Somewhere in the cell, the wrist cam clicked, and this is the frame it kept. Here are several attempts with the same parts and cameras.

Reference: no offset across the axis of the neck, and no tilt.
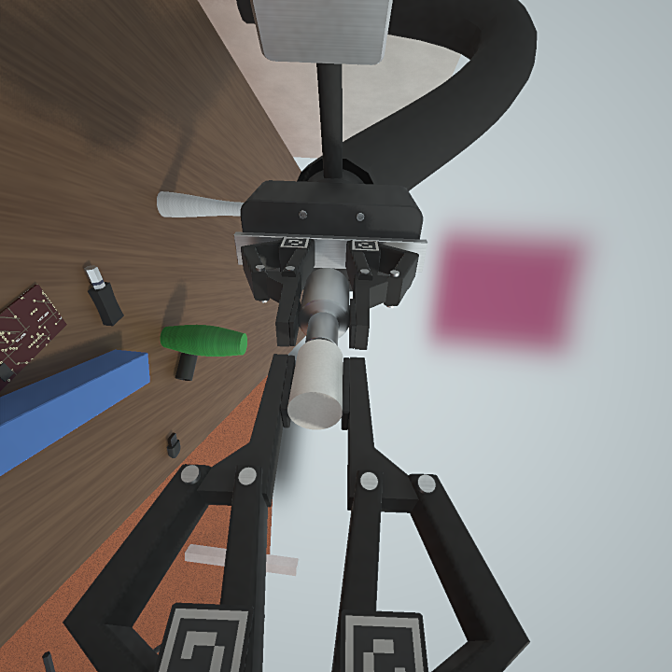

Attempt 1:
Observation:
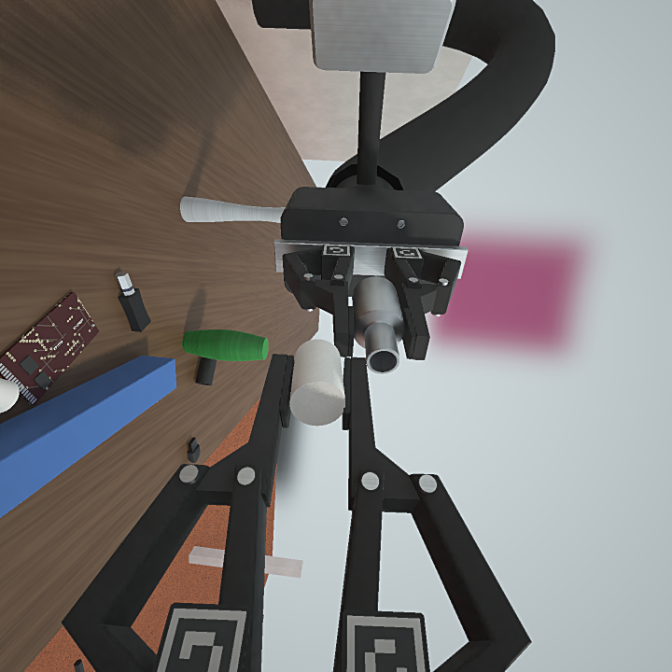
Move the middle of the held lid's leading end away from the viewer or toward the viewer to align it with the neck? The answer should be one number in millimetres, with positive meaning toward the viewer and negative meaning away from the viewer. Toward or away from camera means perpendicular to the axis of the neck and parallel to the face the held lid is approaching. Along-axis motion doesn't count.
-3
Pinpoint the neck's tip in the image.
(383, 361)
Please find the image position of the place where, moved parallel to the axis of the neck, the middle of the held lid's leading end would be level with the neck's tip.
(317, 355)

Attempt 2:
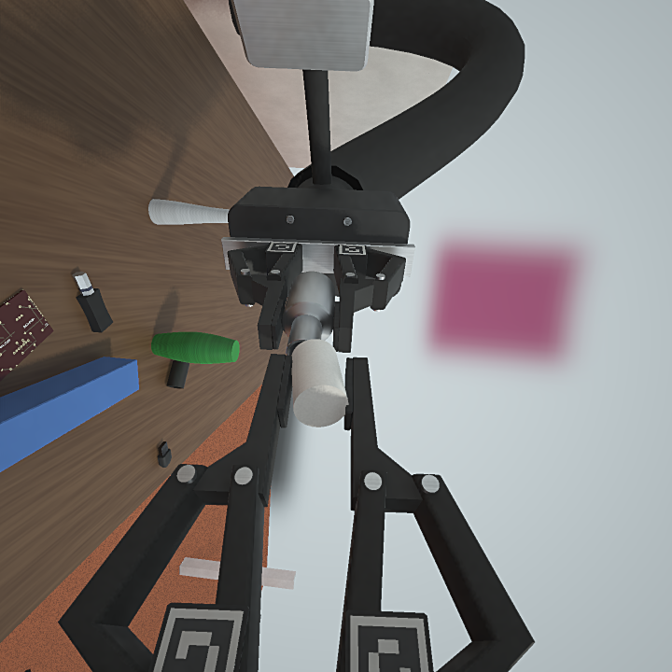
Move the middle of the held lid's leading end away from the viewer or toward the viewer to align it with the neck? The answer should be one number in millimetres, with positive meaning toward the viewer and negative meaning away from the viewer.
0
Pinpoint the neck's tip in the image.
(302, 353)
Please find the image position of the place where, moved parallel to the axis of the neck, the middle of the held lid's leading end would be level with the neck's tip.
(314, 354)

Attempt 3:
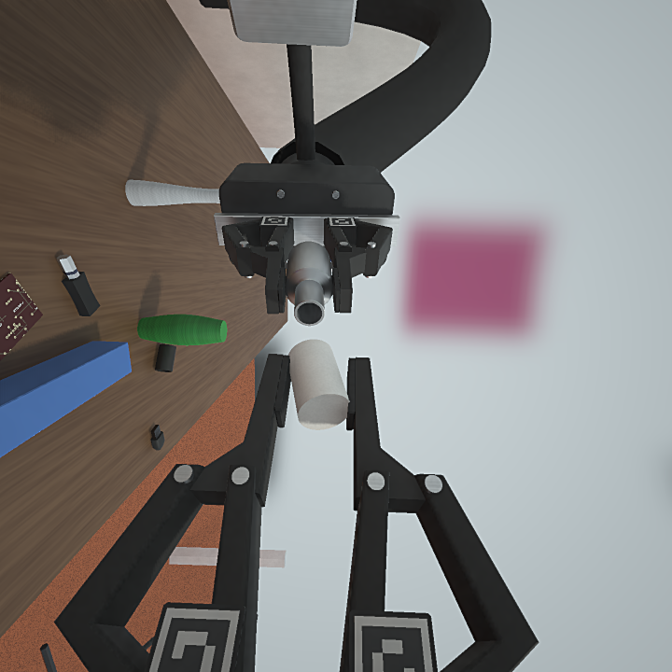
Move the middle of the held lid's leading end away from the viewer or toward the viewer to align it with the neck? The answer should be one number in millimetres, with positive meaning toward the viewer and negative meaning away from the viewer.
5
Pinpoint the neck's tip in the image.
(309, 313)
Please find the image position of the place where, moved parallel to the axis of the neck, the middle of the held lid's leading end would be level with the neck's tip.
(310, 323)

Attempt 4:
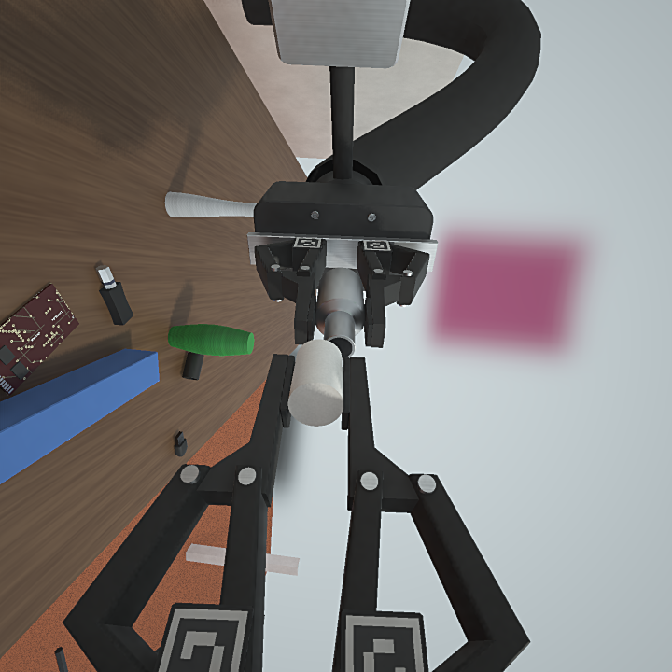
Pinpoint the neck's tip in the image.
(339, 348)
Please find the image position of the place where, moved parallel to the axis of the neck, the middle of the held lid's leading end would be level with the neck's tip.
(320, 347)

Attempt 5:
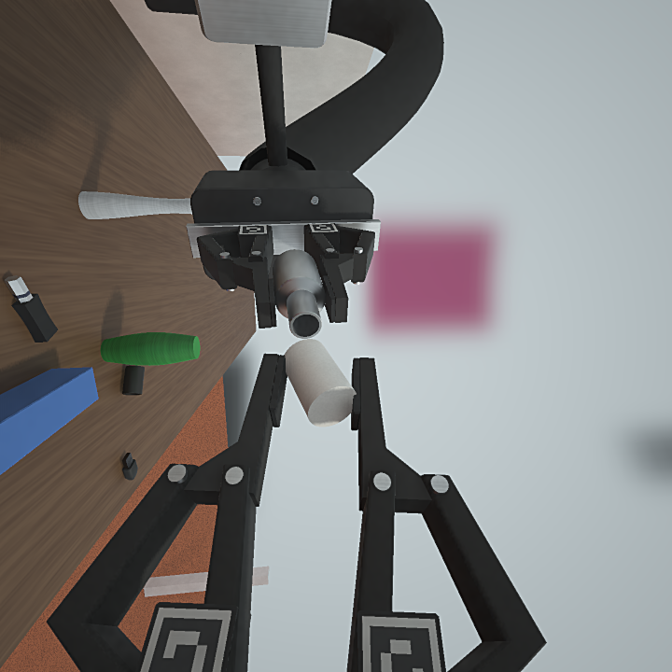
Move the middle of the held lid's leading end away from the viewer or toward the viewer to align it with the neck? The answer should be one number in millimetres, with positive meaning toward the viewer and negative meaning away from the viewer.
6
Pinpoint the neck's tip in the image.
(305, 325)
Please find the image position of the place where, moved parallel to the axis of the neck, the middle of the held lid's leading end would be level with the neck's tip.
(301, 339)

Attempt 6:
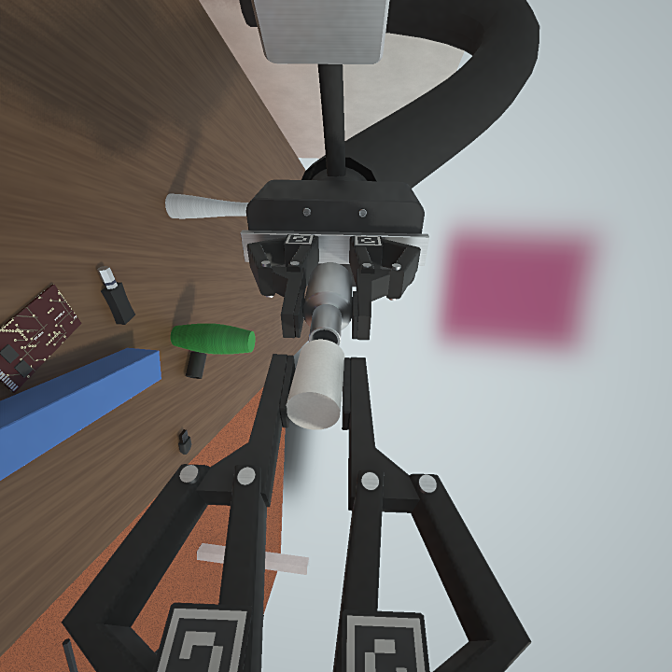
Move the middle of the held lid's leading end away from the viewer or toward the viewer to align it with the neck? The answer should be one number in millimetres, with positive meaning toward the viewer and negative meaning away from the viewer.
0
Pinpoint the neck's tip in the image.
(324, 340)
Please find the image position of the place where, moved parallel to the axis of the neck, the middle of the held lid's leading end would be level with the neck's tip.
(324, 340)

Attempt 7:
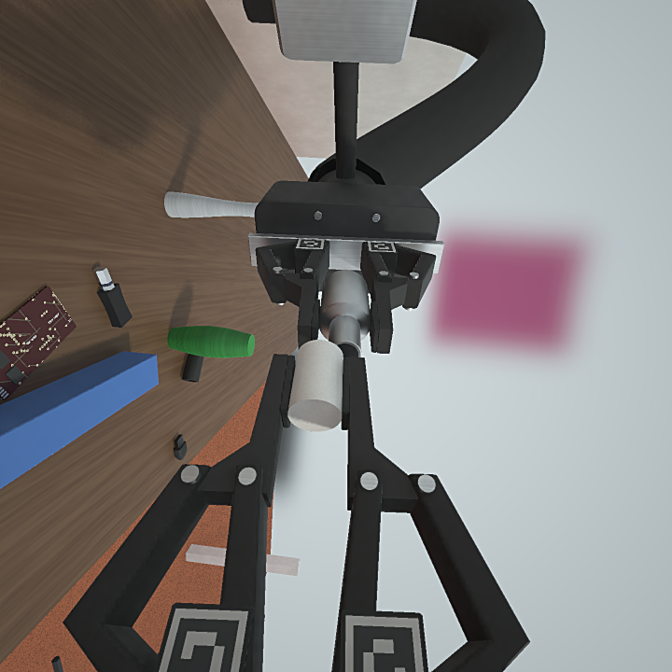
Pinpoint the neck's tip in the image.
(344, 354)
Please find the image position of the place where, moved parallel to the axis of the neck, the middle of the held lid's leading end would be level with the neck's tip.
(320, 353)
